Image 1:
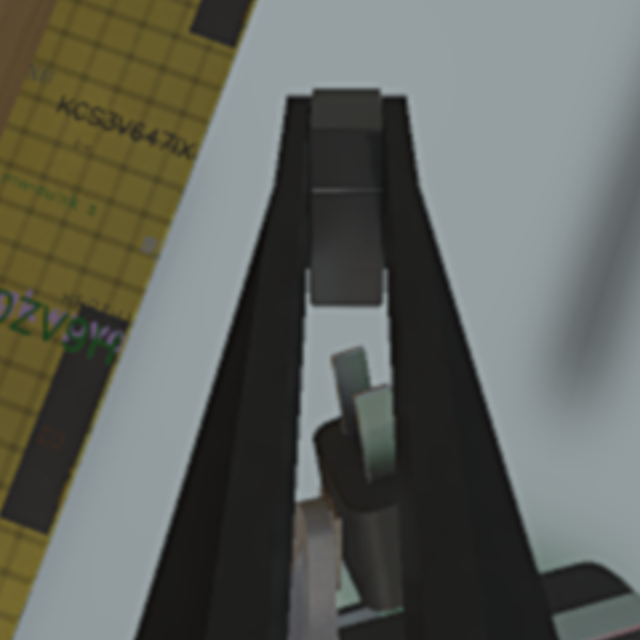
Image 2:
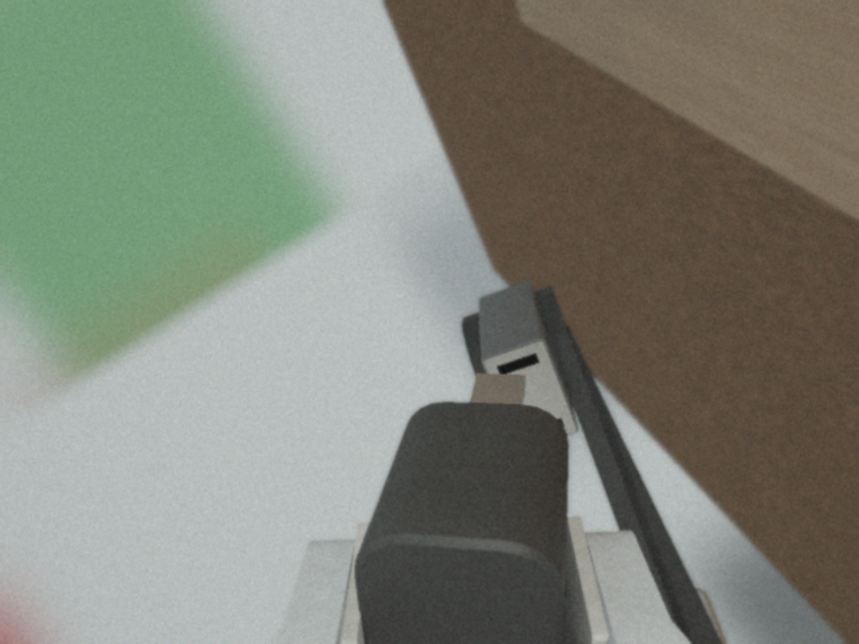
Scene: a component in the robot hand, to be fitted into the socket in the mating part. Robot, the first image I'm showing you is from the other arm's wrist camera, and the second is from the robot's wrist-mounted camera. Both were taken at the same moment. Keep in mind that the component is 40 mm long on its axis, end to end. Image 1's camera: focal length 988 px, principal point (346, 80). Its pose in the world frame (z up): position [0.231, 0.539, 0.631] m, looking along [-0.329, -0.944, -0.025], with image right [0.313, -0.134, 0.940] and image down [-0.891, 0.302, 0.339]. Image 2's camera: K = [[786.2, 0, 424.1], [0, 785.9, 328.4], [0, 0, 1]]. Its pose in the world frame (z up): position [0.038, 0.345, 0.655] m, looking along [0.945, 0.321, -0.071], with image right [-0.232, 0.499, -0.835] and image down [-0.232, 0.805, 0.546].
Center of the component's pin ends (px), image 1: (359, 369)
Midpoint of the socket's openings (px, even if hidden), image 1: (346, 277)
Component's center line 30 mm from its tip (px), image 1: (382, 509)
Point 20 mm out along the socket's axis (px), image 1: (346, 387)
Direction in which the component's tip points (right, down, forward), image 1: [-0.14, -0.94, -0.31]
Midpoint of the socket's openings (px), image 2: (531, 397)
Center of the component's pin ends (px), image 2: (502, 420)
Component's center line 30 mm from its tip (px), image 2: (474, 582)
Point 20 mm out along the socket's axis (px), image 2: (542, 464)
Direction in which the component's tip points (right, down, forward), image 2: [0.18, -0.43, 0.89]
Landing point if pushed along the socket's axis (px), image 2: (495, 345)
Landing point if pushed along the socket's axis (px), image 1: (360, 245)
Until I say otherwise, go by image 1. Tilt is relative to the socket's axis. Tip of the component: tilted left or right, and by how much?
Left by 8.3°
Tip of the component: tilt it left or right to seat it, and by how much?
Right by 8.3°
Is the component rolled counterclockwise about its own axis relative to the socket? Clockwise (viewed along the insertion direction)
No
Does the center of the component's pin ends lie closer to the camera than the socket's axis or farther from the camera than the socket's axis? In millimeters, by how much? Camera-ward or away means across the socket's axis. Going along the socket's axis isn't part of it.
Farther, 10.9 mm
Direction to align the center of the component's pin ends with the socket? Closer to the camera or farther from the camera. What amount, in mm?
Closer, 10.9 mm
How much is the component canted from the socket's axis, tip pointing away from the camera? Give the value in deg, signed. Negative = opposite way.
-0.7
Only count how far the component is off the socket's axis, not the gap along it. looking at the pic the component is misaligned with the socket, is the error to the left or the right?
to the right
